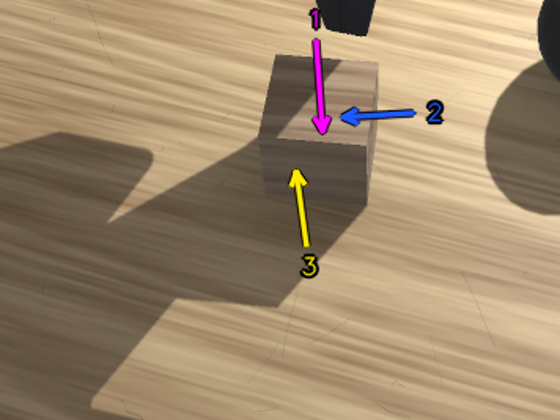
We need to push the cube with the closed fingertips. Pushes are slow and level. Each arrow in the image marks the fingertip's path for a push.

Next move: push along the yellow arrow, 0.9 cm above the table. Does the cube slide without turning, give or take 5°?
No.
